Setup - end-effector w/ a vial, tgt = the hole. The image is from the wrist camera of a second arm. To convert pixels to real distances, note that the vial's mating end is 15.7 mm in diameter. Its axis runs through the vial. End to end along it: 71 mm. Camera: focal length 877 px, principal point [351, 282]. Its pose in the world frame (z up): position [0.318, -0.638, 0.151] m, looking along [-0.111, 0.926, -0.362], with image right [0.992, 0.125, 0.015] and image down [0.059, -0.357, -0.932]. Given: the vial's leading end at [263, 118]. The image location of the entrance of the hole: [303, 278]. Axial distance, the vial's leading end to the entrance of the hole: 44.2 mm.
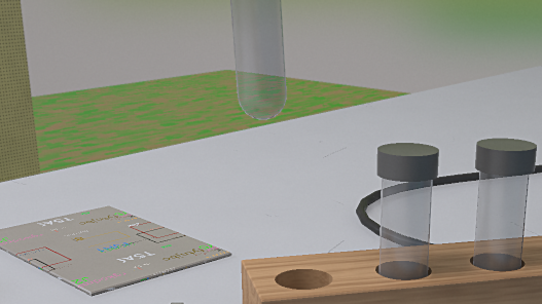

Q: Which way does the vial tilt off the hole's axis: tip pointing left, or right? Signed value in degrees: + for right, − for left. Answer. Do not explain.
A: +3
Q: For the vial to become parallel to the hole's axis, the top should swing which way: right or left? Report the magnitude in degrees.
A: Right, 3°
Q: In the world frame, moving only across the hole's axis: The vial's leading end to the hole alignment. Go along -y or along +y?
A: -y
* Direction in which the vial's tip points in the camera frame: [0.03, 0.94, 0.35]
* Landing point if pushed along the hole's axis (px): [266, 248]
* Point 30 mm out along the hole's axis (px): [303, 185]
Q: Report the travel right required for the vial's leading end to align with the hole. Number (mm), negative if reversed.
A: +12.0
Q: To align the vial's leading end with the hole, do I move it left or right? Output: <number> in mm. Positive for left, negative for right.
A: -12.0
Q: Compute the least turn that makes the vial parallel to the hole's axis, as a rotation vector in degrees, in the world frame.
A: [0, 3, 0]
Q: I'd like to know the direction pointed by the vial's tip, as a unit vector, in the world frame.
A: [0.05, -0.01, -1.00]
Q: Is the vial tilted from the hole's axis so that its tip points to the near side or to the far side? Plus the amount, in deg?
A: Near side, 1°
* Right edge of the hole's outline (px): [332, 278]
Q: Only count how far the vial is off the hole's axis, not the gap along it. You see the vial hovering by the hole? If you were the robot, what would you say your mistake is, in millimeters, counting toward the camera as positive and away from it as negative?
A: -30.0 mm
